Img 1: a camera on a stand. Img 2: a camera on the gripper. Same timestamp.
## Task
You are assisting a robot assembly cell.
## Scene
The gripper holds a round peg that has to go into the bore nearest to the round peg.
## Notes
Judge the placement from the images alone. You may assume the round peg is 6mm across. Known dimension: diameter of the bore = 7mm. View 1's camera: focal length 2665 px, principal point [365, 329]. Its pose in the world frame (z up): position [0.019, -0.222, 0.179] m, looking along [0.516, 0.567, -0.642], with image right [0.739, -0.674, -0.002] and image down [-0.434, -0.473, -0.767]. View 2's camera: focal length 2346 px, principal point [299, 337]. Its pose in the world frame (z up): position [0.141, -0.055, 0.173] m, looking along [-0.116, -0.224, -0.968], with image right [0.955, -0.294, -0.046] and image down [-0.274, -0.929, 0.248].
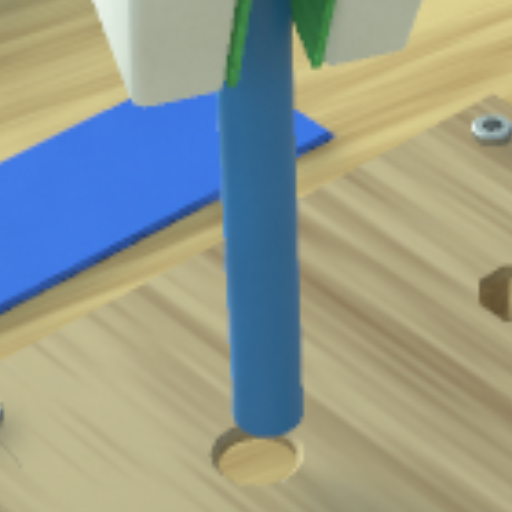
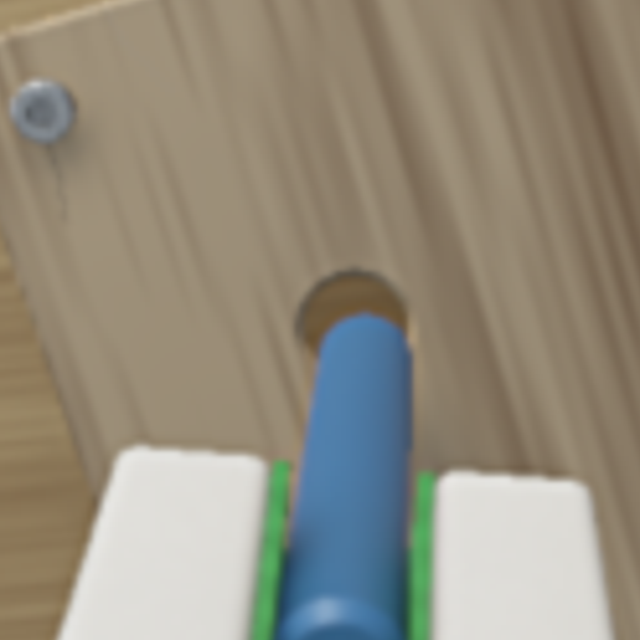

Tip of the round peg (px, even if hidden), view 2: [366, 357]
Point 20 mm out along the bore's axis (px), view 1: [250, 272]
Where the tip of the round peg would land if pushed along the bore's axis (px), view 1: [269, 456]
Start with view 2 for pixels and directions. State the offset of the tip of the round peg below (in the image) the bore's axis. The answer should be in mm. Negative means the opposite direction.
1
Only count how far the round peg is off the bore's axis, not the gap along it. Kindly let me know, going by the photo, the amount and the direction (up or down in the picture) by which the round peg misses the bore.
Down, 1 mm
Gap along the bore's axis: 4 mm
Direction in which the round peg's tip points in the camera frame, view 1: [0.01, 0.77, 0.64]
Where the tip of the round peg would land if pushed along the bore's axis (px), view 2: [367, 341]
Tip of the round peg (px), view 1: [268, 420]
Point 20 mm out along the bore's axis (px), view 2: [347, 412]
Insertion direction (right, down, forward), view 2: [0.05, -0.25, 0.97]
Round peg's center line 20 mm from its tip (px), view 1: [261, 234]
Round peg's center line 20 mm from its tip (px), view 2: [358, 447]
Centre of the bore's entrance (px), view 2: [355, 328]
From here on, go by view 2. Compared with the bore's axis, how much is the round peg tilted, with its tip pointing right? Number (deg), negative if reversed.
0
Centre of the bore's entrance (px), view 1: [257, 453]
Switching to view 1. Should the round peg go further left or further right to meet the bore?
left
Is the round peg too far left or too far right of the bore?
right
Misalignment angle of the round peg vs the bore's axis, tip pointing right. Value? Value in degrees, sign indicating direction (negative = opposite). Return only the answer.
0
